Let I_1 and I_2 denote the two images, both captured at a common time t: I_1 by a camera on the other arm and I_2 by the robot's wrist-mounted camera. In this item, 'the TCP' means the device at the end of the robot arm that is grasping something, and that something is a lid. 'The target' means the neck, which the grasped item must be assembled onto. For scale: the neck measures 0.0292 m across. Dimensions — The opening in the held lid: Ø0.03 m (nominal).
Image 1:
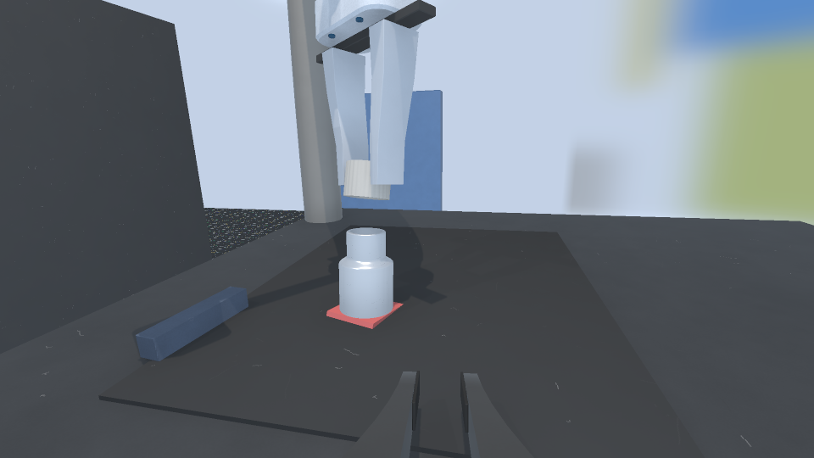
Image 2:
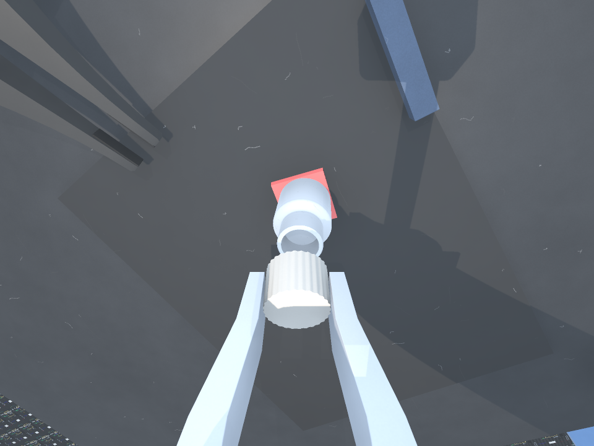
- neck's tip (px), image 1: (366, 231)
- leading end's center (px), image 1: (366, 197)
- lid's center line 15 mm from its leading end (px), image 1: (368, 177)
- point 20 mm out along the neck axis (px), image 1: (366, 204)
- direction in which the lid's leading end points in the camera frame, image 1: [-0.09, 1.00, 0.02]
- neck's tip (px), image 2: (299, 245)
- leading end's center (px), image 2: (296, 271)
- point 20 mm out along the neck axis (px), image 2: (297, 265)
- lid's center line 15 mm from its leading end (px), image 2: (296, 294)
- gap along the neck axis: 25 mm
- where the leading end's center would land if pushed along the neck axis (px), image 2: (299, 246)
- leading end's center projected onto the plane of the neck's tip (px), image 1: (366, 231)
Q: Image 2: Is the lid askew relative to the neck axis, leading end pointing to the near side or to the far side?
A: near side
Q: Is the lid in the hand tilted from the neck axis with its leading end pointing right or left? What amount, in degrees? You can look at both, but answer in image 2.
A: 4.9° left
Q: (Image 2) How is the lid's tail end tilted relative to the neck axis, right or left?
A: right
